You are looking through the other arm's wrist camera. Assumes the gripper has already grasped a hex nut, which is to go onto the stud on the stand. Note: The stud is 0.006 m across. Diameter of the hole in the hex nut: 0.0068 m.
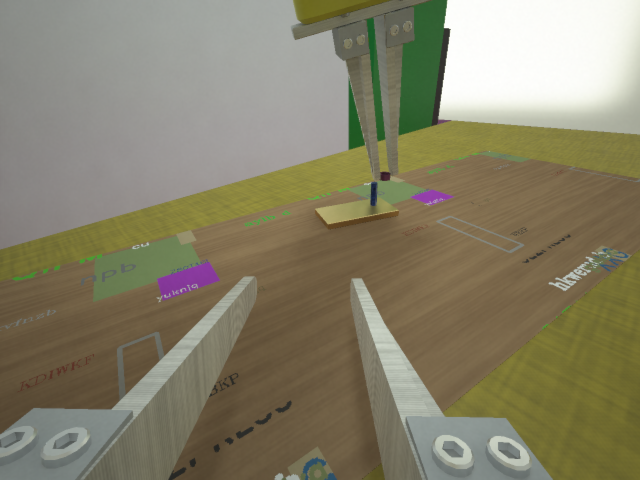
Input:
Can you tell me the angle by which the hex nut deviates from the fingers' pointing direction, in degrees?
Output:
15 degrees

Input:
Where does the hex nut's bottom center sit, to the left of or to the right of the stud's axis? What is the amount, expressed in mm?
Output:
Right, 8.2 mm

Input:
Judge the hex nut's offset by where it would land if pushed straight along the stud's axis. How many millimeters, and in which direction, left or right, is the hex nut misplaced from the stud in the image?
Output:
8.2 mm, right

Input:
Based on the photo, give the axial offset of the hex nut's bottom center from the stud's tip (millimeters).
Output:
3.5 mm

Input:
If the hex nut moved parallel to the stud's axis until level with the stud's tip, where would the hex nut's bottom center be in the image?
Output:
(384, 183)

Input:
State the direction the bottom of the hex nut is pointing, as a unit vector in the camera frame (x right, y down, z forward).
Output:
[0.03, 0.86, 0.52]

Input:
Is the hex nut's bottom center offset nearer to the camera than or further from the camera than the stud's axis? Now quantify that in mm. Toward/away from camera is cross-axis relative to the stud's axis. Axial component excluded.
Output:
Unclear from this view: probably between 10.0 mm nearer and 1.0 mm further. A closer look or another angle would help.

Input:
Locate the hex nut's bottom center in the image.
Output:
(384, 179)

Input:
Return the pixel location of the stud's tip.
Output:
(374, 182)

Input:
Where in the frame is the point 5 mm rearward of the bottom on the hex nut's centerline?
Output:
(384, 173)
